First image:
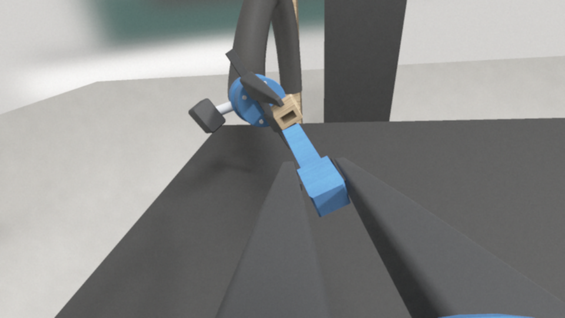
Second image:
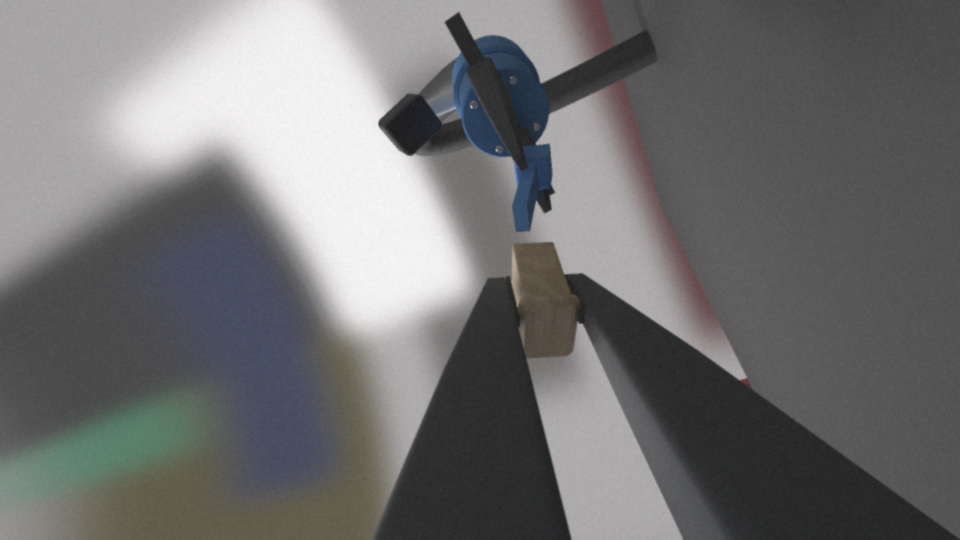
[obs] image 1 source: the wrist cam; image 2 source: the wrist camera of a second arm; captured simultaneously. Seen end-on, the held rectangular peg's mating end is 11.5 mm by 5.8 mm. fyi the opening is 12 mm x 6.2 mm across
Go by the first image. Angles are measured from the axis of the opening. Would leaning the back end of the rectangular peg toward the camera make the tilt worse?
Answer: No

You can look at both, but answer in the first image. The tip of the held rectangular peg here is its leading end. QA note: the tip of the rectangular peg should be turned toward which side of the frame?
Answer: Right

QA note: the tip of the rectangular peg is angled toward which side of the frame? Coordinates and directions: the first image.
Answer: Left

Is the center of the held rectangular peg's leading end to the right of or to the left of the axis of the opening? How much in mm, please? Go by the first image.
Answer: 0.6 mm left

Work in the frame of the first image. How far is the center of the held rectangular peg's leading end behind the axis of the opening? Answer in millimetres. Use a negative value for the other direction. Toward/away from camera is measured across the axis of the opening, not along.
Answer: 0.3

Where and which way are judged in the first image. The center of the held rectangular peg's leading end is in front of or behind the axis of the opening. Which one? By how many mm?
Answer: 0.3 mm behind

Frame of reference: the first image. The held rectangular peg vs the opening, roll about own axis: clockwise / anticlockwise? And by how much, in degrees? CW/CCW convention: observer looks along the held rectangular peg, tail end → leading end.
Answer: 9° clockwise

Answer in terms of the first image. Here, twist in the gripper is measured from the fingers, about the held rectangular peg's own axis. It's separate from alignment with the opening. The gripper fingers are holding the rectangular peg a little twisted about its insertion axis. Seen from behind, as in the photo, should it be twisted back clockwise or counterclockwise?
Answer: Clockwise

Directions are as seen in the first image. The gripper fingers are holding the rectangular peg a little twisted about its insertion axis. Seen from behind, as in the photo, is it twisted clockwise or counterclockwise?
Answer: Counterclockwise
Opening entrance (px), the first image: (288, 117)
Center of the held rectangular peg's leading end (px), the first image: (291, 130)
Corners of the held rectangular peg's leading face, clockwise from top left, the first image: (282, 130), (298, 123), (301, 130), (285, 137)
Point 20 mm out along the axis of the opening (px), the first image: (290, 125)
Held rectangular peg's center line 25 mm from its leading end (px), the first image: (303, 150)
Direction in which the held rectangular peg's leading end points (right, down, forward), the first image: [-0.23, -0.56, 0.80]
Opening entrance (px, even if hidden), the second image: (531, 266)
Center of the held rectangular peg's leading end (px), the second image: (521, 218)
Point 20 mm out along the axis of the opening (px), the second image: (524, 234)
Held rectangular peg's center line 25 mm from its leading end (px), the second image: (527, 192)
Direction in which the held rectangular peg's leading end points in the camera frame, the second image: [-0.19, 0.55, -0.81]
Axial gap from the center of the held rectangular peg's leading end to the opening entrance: 30.3 mm
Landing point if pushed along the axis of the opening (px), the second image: (532, 264)
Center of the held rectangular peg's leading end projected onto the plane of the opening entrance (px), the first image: (287, 117)

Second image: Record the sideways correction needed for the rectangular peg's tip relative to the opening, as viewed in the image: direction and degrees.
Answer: Right, 12°
